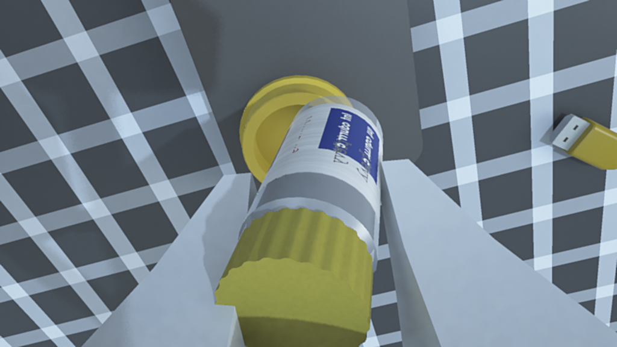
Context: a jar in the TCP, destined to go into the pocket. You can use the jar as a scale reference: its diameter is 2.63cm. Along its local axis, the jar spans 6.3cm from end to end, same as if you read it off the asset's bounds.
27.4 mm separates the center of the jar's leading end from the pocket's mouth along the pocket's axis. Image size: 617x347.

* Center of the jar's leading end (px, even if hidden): (336, 136)
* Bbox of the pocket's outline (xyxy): [253, 104, 345, 186]
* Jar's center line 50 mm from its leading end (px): (305, 257)
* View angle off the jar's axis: 27°
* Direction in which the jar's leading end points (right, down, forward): [0.17, -0.52, 0.84]
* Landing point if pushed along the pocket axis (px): (329, 101)
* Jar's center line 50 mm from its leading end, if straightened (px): (360, 255)

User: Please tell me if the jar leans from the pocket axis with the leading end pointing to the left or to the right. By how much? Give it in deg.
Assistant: Right, 12°

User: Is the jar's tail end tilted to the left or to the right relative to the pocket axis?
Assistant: Left

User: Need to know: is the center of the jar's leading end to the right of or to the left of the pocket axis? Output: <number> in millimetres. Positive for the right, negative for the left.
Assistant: +12

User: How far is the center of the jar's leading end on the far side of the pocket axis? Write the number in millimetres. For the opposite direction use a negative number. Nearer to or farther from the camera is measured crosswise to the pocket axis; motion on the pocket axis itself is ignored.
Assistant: -17

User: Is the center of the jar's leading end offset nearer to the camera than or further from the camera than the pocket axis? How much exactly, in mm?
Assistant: Nearer, 17 mm
